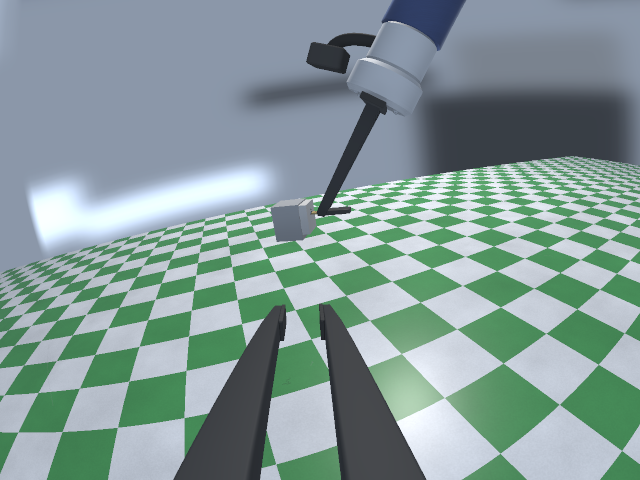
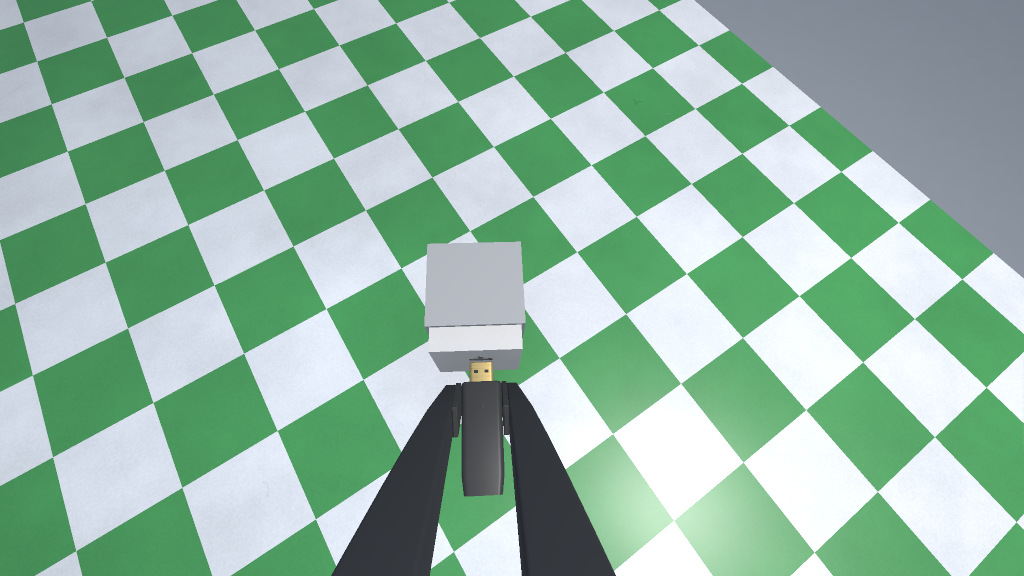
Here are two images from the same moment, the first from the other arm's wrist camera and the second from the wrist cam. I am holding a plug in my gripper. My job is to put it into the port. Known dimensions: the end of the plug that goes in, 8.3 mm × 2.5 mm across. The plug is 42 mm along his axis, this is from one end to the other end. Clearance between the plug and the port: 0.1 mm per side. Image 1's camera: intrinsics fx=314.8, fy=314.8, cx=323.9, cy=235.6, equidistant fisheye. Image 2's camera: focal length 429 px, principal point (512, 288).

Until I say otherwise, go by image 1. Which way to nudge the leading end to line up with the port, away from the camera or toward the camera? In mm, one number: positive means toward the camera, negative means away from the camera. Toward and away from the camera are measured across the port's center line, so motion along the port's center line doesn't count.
0
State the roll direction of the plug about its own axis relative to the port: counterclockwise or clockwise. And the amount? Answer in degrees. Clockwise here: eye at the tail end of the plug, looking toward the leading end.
Can't tell exactly from this view: somewhere between 15° clockwise and 16° counterclockwise. I'd look again from closer, or from another side.
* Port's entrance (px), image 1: (311, 213)
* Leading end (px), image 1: (312, 212)
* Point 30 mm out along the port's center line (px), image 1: (338, 210)
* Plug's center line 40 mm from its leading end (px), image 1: (348, 210)
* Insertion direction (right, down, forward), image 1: [-0.97, 0.06, 0.23]
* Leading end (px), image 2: (481, 362)
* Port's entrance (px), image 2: (481, 359)
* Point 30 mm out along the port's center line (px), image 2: (482, 450)
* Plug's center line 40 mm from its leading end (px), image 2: (483, 487)
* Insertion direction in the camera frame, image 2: [-0.04, -0.92, 0.38]
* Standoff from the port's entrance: 1 mm
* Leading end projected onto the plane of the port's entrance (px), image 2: (481, 359)
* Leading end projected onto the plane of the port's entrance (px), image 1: (311, 213)
